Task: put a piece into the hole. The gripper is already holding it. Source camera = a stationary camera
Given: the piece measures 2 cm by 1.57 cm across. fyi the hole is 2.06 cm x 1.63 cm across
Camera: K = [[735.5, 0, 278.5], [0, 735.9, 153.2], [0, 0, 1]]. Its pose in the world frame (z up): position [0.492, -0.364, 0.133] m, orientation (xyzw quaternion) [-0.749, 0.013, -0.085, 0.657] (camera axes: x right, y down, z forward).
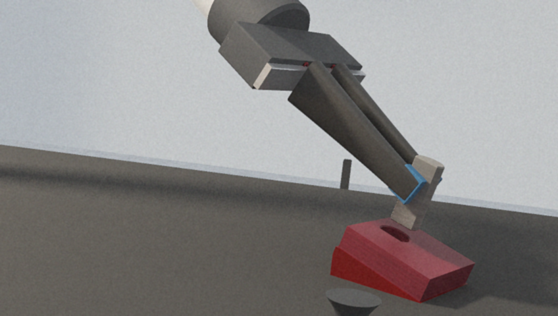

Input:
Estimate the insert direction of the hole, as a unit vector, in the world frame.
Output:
[-0.20, 0.21, -0.96]

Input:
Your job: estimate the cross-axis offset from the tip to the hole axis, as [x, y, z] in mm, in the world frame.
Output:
[-1.9, 2.7, 1.0]

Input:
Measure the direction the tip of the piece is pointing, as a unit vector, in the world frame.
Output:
[-0.20, 0.17, -0.96]

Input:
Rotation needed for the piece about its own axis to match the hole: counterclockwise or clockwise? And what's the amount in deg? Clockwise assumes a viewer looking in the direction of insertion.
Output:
0 degrees

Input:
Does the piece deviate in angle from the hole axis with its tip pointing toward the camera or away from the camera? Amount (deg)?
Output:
toward, 2 degrees

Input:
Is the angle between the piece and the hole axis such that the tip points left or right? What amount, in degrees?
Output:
right, 1 degree

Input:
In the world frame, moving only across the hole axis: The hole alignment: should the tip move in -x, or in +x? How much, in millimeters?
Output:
-x, 2 mm

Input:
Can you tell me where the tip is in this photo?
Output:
(404,224)

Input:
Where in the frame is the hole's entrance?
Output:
(395,233)

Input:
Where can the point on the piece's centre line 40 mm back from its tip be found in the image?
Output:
(427,169)

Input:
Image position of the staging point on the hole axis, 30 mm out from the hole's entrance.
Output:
(412,193)

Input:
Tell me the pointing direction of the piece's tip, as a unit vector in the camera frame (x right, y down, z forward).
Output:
[-0.33, 0.91, 0.26]

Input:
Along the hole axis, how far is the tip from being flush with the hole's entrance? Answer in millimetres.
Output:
9 mm

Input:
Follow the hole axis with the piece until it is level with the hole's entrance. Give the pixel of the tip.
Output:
(398,236)

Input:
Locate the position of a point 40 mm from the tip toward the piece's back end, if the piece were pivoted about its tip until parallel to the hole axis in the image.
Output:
(427,170)
